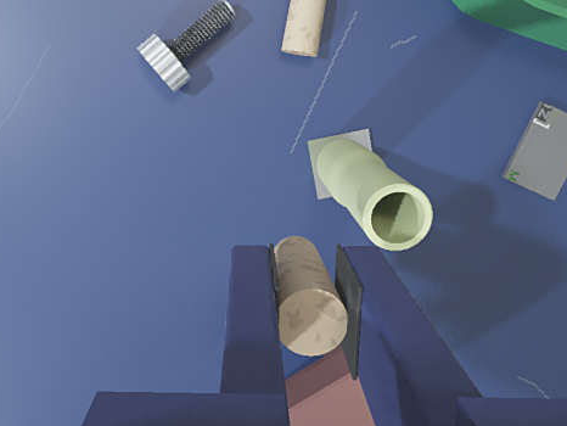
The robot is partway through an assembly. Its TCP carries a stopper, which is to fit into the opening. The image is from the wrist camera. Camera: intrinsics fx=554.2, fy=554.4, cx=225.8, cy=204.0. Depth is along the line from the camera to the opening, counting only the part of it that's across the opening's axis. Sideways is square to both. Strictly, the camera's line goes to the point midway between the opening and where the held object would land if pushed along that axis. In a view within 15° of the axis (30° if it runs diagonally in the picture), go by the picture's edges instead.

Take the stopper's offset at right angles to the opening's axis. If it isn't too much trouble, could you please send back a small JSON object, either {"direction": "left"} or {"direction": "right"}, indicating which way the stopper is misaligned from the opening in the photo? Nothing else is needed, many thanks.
{"direction": "left"}

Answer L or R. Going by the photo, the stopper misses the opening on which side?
L
